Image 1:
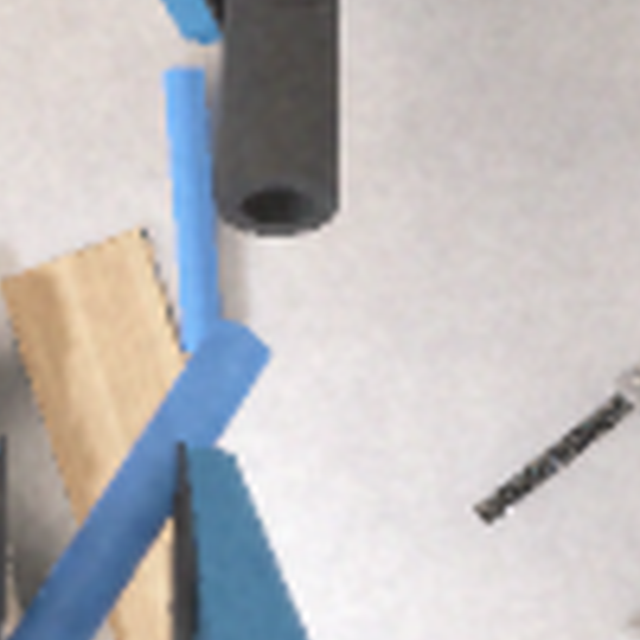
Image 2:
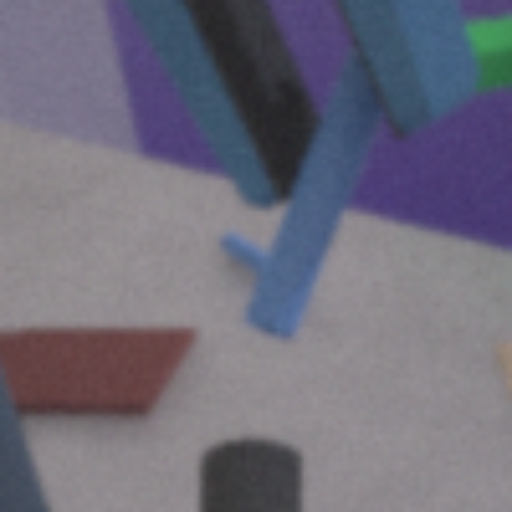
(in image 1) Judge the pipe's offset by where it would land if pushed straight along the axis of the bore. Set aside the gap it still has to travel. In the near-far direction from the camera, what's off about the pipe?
It's too near the camera.
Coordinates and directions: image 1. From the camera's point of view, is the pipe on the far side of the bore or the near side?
The near side
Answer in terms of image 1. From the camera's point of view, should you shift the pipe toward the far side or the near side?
The far side
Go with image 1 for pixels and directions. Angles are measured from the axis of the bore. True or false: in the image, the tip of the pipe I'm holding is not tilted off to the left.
True
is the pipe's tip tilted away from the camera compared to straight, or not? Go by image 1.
yes
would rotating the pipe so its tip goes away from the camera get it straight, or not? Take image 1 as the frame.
no
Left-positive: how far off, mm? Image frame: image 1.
3 mm
